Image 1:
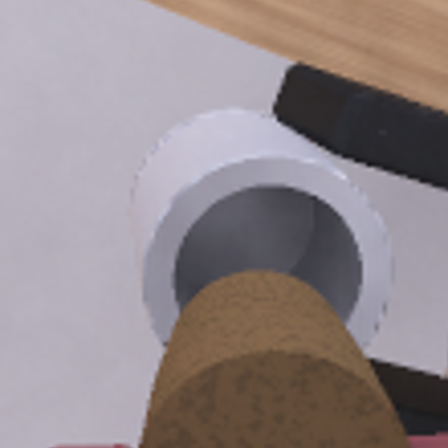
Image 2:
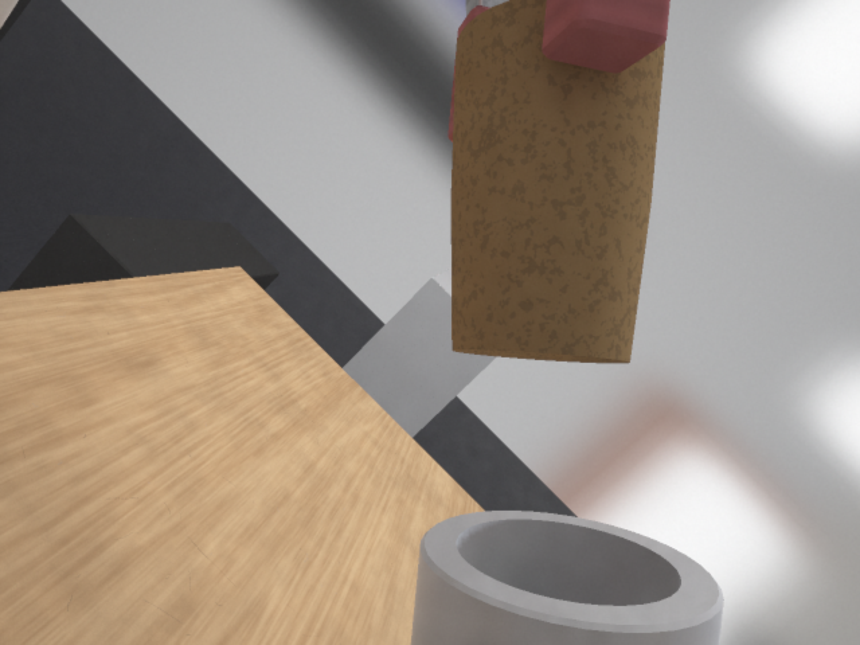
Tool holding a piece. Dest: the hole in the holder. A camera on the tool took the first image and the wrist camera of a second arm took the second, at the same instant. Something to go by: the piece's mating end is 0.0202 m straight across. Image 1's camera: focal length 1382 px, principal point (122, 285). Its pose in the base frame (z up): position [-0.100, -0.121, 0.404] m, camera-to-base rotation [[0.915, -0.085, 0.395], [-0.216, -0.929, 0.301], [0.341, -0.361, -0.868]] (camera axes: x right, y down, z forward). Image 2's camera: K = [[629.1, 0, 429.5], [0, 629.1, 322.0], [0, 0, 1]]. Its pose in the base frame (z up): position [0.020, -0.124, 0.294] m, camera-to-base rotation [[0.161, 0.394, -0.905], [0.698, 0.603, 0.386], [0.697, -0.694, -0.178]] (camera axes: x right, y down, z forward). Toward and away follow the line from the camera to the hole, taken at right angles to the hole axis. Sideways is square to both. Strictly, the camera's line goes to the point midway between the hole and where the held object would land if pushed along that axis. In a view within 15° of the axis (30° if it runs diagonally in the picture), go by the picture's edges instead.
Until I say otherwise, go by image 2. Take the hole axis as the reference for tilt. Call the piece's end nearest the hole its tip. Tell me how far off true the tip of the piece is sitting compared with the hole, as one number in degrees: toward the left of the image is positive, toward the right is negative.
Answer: -2°
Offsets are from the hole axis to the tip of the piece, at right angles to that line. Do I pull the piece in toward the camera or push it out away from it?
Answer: Pull it in toward the camera, 1.8 mm.
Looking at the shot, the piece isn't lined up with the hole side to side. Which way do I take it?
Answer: Right
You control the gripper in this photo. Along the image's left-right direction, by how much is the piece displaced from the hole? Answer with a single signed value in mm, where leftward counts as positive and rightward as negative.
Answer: +4.3 mm
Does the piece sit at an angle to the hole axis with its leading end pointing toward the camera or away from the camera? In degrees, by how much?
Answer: toward, 5 degrees
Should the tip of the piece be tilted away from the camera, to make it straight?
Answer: Yes
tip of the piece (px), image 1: (257, 357)
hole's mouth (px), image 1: (268, 278)
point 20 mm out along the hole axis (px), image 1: (295, 329)
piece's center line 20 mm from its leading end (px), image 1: (266, 428)
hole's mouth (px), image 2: (564, 555)
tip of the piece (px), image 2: (538, 356)
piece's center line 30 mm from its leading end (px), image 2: (556, 71)
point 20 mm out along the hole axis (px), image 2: (584, 350)
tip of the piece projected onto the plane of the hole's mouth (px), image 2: (521, 541)
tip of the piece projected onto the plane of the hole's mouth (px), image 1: (236, 305)
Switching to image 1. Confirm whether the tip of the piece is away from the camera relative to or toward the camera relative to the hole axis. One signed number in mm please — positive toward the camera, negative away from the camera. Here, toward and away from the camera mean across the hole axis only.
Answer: -1.3
